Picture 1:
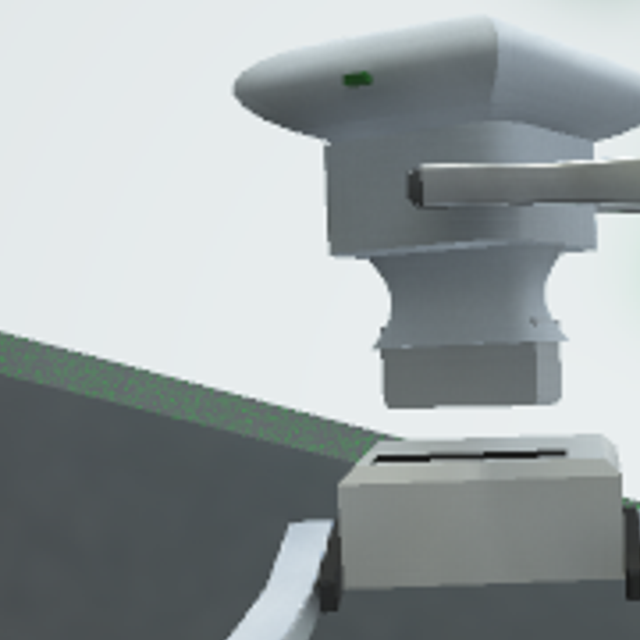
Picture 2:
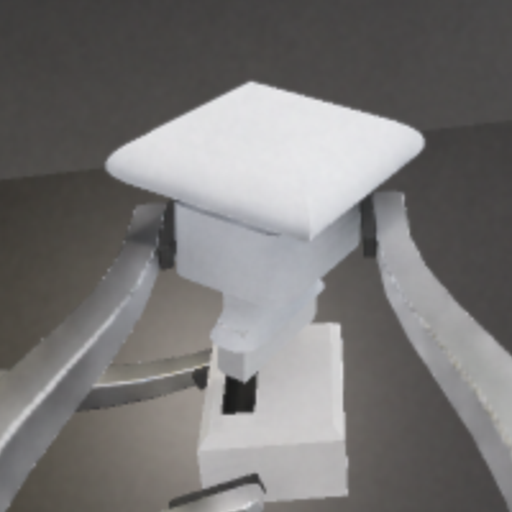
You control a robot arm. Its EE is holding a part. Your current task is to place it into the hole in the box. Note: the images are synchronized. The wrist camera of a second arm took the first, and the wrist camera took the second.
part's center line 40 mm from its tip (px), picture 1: (458, 113)
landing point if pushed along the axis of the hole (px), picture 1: (473, 449)
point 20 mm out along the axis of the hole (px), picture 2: (233, 288)

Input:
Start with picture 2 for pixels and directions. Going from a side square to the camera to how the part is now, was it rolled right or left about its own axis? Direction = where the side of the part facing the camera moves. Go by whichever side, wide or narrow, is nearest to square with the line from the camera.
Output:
left
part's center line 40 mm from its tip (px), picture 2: (273, 166)

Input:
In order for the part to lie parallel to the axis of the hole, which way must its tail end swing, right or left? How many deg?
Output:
left, 5 deg
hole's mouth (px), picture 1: (470, 456)
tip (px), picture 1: (471, 406)

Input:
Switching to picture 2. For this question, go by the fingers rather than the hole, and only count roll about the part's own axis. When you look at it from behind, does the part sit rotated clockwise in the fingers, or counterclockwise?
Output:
clockwise

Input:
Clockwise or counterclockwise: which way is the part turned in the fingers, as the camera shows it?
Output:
clockwise
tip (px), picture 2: (268, 344)
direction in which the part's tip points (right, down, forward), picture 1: [0.04, 1.00, 0.07]
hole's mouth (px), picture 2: (242, 370)
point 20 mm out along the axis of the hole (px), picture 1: (463, 307)

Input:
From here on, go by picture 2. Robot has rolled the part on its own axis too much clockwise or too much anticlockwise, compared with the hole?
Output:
clockwise

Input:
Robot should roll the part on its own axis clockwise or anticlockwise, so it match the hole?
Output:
anticlockwise
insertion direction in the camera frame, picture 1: [0.02, 0.99, 0.16]

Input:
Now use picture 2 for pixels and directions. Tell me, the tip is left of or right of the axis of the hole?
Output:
right

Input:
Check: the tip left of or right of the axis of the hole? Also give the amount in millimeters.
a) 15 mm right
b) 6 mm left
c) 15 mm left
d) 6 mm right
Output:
d
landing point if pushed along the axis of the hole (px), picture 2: (271, 368)
